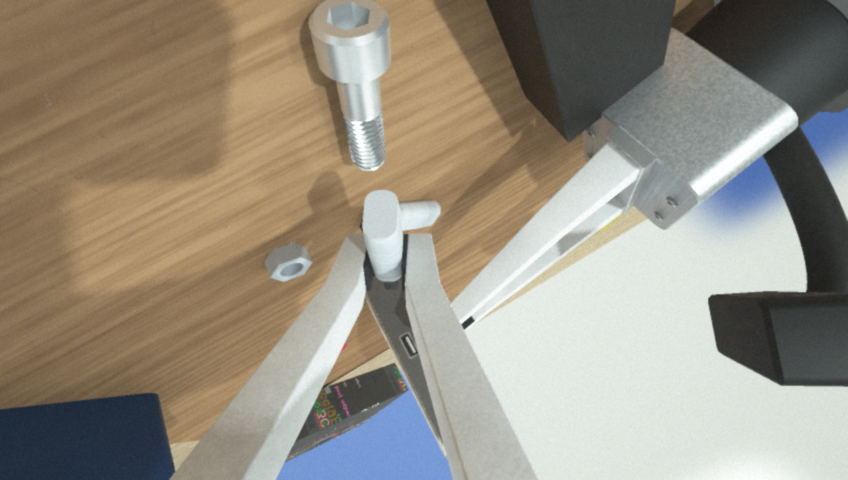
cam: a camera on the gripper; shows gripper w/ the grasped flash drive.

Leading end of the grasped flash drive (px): (392, 273)
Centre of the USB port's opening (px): (409, 345)
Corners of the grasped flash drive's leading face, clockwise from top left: (386, 258), (399, 258), (398, 289), (385, 289)
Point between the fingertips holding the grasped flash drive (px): (389, 245)
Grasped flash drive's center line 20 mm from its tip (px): (387, 249)
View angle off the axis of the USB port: 12 deg
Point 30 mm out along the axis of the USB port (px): (407, 332)
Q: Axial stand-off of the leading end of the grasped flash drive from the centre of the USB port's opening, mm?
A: Can't tell exactly when looking along the axis: roughly 77 to 100 mm. A look from the side would help.
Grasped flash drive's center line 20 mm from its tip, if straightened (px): (387, 249)
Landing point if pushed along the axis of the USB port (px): (404, 332)
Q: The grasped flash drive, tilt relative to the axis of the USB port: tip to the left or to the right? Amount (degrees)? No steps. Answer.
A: 0 deg
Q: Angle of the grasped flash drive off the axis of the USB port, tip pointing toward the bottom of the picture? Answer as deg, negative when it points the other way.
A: 0
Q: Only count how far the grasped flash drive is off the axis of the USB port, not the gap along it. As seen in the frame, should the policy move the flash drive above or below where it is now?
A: Below
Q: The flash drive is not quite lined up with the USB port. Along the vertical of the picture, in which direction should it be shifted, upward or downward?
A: Downward
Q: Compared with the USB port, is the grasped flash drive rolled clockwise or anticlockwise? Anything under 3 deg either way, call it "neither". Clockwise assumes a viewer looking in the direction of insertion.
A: Clockwise
